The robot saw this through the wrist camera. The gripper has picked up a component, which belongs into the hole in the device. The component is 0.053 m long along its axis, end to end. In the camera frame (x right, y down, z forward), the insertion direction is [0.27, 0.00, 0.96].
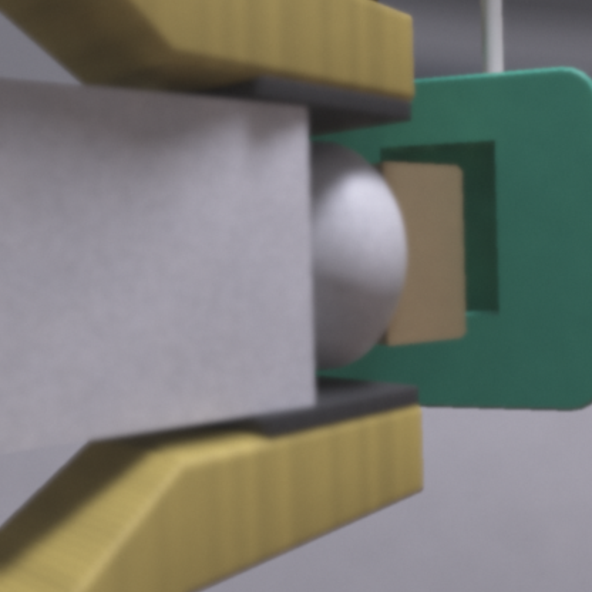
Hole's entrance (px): [438, 229]
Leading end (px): [432, 252]
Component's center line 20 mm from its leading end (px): [269, 256]
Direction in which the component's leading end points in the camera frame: [0.76, -0.02, 0.65]
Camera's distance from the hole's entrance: 10.6 cm
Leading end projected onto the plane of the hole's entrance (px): [452, 251]
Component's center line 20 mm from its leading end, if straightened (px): [355, 254]
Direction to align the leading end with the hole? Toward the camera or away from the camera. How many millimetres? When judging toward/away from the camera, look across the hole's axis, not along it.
1.9 mm away
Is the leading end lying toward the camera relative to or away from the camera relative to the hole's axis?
Toward
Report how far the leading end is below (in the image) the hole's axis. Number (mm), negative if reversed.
2.7
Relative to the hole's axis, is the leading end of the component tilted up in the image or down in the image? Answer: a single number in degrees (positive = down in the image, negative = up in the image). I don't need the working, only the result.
-1
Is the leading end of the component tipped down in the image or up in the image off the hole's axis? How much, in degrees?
1° up
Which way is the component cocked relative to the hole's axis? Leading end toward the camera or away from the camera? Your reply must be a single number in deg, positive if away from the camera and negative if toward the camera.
-34
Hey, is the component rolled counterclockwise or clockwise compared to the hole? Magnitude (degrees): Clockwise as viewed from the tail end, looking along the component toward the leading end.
0°
